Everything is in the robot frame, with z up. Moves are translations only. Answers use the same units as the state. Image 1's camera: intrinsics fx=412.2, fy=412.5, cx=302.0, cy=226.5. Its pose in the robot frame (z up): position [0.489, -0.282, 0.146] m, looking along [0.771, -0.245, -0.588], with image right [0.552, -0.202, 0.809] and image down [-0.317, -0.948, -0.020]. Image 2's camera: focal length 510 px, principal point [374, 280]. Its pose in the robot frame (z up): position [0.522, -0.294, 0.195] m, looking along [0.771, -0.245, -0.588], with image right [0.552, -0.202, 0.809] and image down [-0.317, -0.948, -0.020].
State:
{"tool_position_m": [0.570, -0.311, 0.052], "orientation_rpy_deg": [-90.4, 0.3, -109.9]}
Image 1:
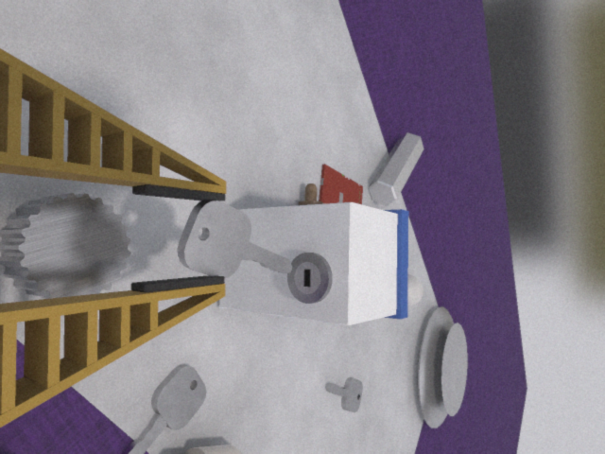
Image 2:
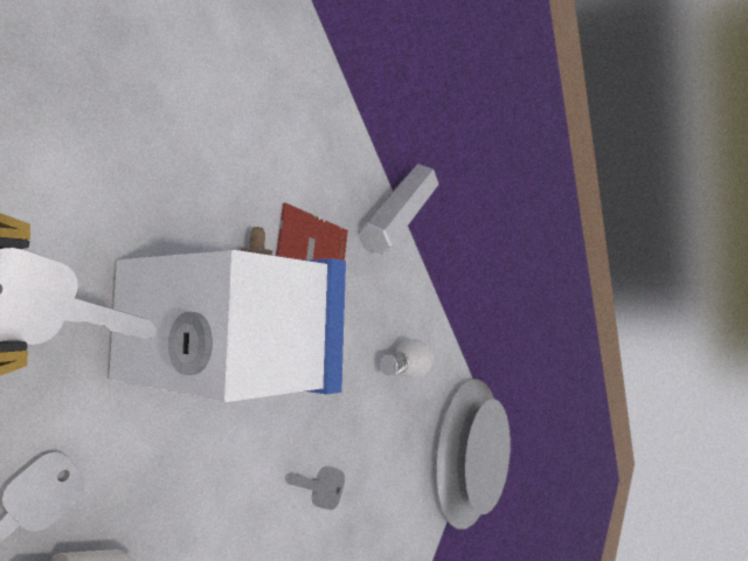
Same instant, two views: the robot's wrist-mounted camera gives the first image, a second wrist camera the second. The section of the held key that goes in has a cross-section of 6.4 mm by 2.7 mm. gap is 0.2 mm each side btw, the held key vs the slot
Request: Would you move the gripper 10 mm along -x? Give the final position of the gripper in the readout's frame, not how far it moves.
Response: [0.560, -0.311, 0.052]
